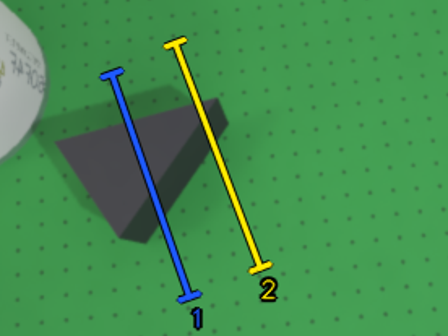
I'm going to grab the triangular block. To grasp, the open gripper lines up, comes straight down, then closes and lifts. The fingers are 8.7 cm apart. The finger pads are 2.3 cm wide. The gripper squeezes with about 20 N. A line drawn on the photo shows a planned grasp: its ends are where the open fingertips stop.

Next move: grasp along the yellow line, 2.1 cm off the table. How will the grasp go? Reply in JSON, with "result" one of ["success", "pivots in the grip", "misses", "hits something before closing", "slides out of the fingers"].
{"result": "success"}
